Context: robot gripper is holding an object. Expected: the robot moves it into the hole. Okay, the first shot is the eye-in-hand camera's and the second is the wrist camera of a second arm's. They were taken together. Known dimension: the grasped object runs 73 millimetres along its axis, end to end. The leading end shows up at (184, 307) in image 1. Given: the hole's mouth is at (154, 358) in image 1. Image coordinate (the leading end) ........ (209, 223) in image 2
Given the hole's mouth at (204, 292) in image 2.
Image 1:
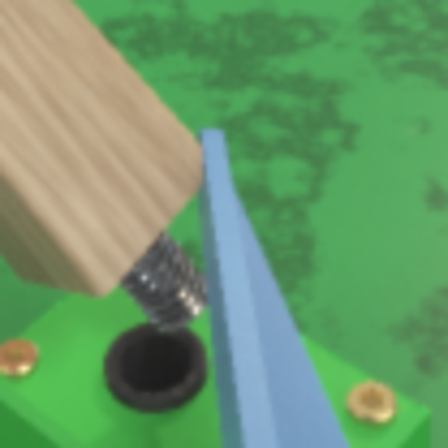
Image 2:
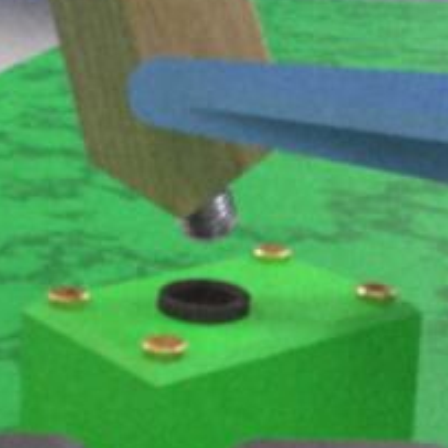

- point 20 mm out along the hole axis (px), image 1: (134, 261)
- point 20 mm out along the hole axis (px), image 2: (208, 172)
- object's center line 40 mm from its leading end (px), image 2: (154, 24)
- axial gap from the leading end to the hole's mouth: 9.9 mm
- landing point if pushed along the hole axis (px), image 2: (206, 281)
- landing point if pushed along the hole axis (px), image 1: (193, 354)

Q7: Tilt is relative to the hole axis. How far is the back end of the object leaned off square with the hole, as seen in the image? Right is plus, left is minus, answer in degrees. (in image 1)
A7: -25.7°

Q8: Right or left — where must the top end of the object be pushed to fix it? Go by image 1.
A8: It must be pushed to the right.

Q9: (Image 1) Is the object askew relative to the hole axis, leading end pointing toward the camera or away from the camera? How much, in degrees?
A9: toward, 15.5°

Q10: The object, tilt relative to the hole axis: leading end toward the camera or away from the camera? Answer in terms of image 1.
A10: toward
